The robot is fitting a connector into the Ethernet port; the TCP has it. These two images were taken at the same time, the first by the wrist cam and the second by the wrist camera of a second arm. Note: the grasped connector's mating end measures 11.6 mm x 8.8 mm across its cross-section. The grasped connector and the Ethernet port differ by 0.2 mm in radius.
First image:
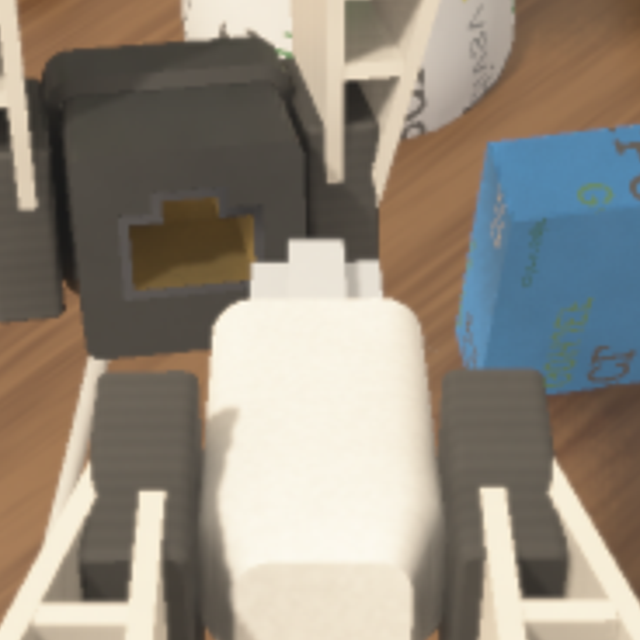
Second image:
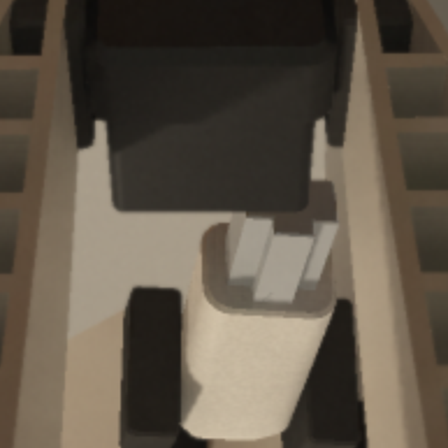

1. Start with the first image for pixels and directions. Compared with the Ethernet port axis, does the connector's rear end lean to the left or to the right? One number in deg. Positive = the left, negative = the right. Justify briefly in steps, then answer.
Tip at (315, 293)
50 mm back along its center line: (322, 601)
If it were straight, that would be at (427, 600)
The difference has a component of 100.6 px to the left
At about 14.18 px/mm, that's 100.6 / 14.18 = 7.1 mm
Its rear end leans asin(7.1 / 50) = 8° that way, so its tip points to the right
So: 8

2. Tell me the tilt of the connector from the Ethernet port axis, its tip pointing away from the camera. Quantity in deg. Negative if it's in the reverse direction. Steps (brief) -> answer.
If it were straight, the connector would be seen about 28° from end-on
It's seen about 26° from end-on
Its rear end leans 28 - 26 = 2° nearer to the camera, so its tip points further from the camera
So: 2

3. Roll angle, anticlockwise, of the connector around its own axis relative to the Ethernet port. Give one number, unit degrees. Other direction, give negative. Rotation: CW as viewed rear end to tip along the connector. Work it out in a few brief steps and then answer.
Across its tip, its midline runs from (252, 293) to (378, 293)
Matched to the Ethernet port, that would run from (252, 295) to (378, 291)
So it's rolled about 1° clockwise
So: -1
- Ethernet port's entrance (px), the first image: (192, 252)
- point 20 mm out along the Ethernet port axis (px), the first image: (216, 347)
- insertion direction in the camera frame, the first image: [-0.16, -0.49, 0.86]
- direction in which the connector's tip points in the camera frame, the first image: [-0.01, -0.49, 0.87]
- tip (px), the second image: (290, 198)
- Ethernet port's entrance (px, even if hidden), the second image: (209, 136)
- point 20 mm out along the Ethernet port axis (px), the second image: (208, 234)
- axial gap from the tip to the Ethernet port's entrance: 11.8 mm
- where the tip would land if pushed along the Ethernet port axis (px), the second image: (295, 137)
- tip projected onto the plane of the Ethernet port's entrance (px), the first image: (296, 240)
